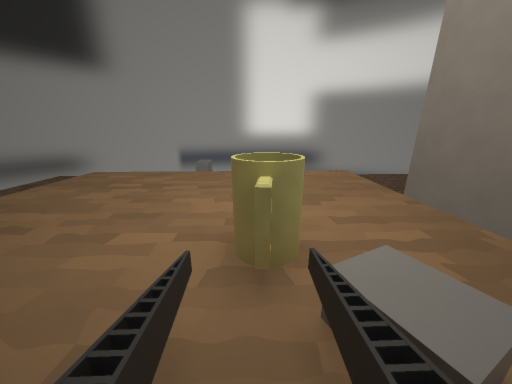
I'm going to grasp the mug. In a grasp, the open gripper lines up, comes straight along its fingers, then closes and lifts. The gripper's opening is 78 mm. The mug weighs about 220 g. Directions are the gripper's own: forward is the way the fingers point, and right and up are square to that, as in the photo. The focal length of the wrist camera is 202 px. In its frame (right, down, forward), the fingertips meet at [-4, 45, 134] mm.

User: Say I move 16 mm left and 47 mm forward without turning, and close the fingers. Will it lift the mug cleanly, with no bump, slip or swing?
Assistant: Yes.

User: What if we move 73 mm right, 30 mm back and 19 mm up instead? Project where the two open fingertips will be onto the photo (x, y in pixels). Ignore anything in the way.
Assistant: [317, 261] and [469, 257]

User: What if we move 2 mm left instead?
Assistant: [187, 260] and [305, 258]

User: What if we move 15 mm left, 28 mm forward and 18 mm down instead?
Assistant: [184, 259] and [279, 257]

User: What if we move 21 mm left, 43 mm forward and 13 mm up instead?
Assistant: [177, 215] and [270, 214]
